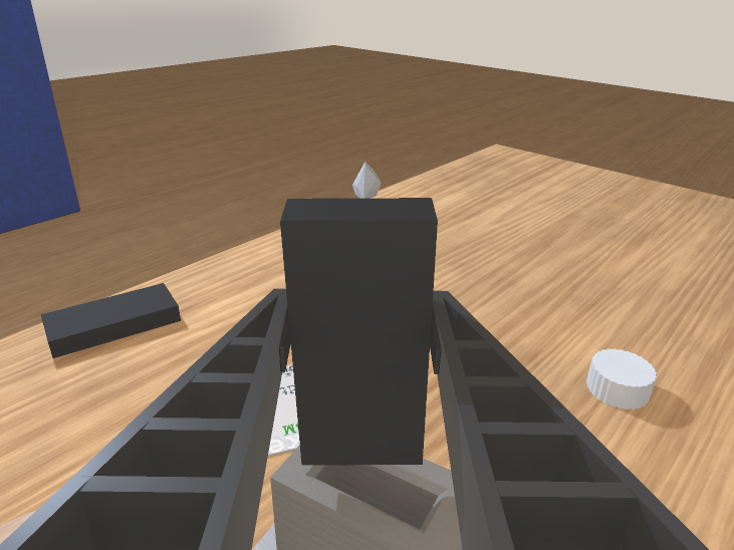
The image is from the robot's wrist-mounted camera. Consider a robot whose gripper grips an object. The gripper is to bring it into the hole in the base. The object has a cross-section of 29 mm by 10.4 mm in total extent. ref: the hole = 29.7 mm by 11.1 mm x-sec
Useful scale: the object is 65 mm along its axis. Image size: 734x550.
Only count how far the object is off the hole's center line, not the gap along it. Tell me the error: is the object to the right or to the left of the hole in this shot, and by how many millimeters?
To the left, 4 millimeters
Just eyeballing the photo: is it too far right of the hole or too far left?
It's too far left.
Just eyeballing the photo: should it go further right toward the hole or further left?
It should go further right.
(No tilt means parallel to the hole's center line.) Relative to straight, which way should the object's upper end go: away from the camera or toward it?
Its upper end should go away from the camera.
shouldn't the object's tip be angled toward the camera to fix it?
yes
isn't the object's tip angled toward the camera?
no
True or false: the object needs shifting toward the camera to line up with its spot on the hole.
True
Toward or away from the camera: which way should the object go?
Toward the camera
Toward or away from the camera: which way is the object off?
Away from the camera
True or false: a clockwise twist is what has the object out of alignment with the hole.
False
